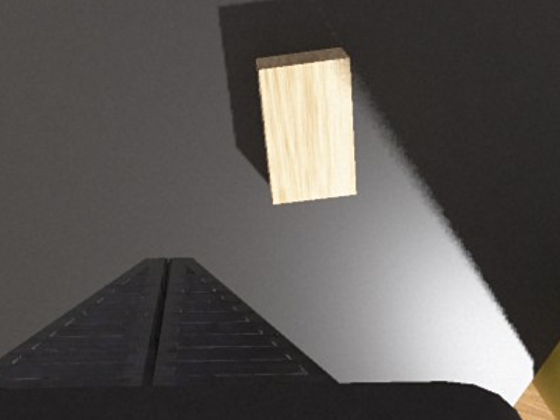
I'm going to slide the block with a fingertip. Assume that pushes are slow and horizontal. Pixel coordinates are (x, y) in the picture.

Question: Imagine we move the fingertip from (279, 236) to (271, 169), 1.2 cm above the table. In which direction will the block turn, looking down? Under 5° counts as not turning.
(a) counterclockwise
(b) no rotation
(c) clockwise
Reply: c
